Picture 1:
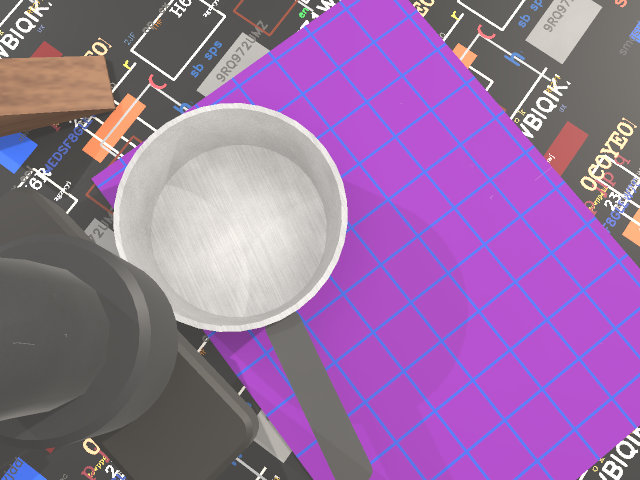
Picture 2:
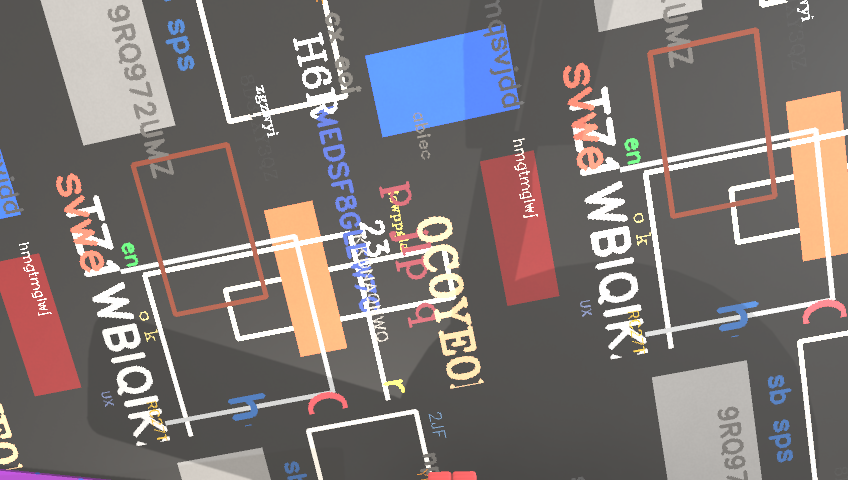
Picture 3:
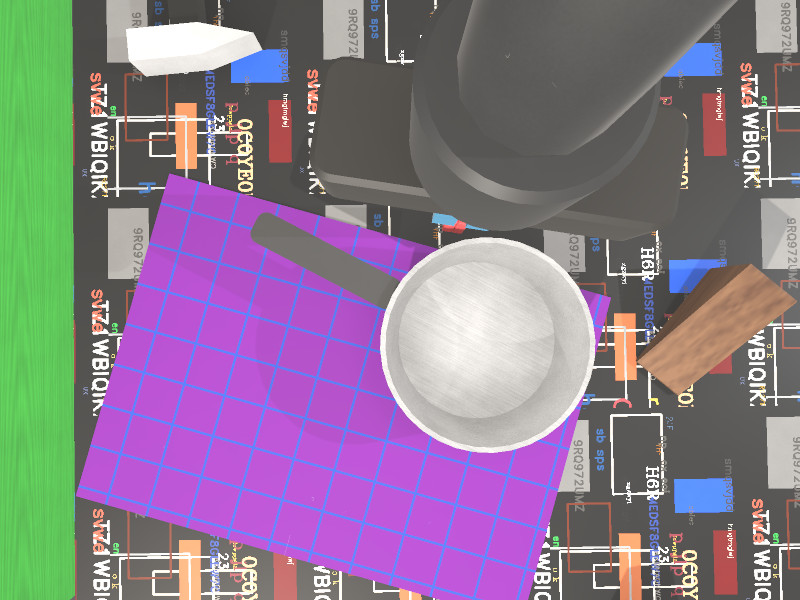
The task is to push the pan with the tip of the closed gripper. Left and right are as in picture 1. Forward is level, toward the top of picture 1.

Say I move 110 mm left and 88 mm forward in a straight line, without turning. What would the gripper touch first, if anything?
Nothing
